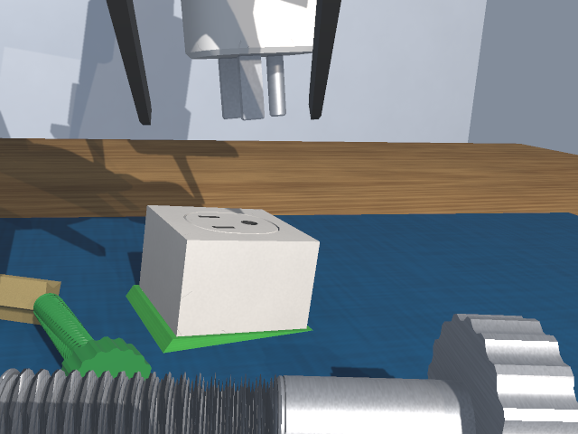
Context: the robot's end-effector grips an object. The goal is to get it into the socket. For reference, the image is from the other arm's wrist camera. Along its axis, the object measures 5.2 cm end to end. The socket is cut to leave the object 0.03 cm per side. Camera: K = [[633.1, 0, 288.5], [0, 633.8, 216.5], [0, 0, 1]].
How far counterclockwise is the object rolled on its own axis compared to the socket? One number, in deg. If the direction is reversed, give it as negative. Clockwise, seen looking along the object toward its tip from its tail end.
2.1

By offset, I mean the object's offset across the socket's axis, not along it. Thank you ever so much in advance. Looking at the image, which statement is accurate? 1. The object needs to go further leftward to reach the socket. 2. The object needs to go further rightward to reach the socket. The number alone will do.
1

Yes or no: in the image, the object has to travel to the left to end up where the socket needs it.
Yes

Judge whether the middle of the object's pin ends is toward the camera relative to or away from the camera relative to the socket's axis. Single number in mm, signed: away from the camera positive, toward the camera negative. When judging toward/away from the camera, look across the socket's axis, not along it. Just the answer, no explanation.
-10.1

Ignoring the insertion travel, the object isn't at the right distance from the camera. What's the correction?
Move it farther from the camera.

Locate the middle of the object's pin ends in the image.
(259, 117)

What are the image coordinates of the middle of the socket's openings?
(231, 222)

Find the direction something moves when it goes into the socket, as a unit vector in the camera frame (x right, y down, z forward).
[-0.14, 0.97, 0.20]

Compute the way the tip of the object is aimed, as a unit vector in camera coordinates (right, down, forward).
[0.06, 0.98, 0.21]

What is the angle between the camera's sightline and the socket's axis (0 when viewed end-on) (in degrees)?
77.3°

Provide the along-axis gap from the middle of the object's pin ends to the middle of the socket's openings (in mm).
33.2 mm

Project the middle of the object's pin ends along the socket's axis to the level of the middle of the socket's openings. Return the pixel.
(244, 231)

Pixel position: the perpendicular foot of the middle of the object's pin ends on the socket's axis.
(245, 113)
